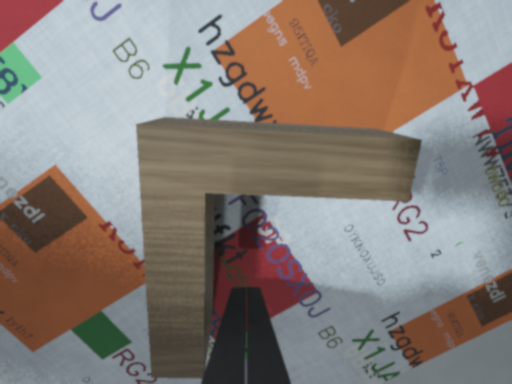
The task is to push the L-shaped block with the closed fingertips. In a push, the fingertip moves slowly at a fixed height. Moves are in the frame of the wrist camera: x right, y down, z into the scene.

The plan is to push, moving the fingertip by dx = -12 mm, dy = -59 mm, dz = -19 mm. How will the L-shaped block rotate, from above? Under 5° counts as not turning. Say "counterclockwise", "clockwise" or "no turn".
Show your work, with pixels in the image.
The push goes from (246, 292) to (211, 145).
In the image, it goes mostly up.
The center of mass is at (229, 212). Projected to the push's height, it's at (230, 207).
The push's line passes through the center of mass.
Pushing up, through the center of mass, slides it with almost no turn.
Answer: no turn

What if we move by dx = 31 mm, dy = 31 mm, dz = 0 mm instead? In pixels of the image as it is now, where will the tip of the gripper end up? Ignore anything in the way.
(320, 365)

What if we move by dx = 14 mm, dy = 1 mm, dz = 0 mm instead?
(280, 294)

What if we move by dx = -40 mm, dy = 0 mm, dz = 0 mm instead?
(149, 292)

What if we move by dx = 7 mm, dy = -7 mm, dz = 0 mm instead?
(262, 275)
